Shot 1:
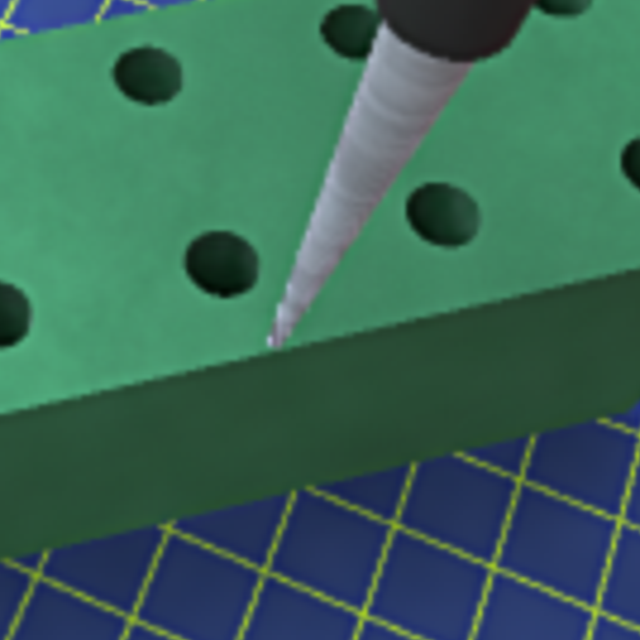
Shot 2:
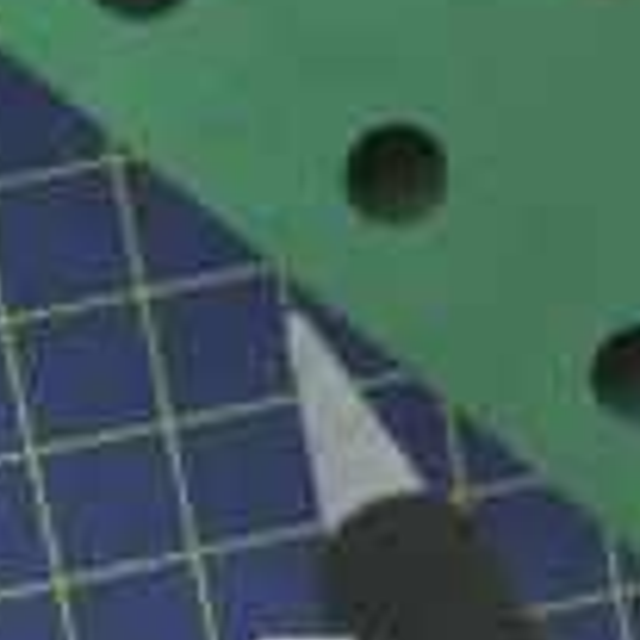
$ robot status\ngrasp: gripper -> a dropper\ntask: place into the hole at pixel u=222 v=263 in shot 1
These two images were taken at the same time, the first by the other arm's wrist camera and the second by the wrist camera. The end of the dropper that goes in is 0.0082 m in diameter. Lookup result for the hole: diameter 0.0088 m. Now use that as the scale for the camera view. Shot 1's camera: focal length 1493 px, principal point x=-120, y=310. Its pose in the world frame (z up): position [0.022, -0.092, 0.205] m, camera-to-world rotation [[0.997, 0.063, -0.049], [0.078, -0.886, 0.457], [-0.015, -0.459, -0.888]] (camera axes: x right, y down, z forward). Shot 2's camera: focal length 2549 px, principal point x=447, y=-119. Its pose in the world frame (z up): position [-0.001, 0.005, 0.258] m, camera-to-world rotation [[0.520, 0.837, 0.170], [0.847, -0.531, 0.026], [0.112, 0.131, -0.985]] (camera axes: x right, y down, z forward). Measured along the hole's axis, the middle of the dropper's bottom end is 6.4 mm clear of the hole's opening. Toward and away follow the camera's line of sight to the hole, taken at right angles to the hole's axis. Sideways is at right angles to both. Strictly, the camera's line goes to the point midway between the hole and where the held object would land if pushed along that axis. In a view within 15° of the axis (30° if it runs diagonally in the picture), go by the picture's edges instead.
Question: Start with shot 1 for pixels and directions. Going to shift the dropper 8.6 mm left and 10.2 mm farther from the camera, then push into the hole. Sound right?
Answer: Not yet. Tilt the dropper's back end 4° closer to the camera, pivoting on its leading end. Then make that move, and push it straight in.
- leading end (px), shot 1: x=275, y=341
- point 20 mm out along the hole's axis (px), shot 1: x=258, y=168
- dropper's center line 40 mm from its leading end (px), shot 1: x=396, y=105
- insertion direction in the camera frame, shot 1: [0.01, 0.46, 0.89]
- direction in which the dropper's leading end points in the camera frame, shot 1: [-0.03, 0.51, 0.86]
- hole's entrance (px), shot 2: x=396, y=175
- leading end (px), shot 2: x=295, y=322
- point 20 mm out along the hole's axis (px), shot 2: x=421, y=241
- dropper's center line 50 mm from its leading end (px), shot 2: x=400, y=567
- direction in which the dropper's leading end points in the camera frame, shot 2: [-0.18, -0.13, 0.97]
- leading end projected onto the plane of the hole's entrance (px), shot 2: x=291, y=299
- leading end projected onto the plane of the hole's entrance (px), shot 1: x=262, y=366
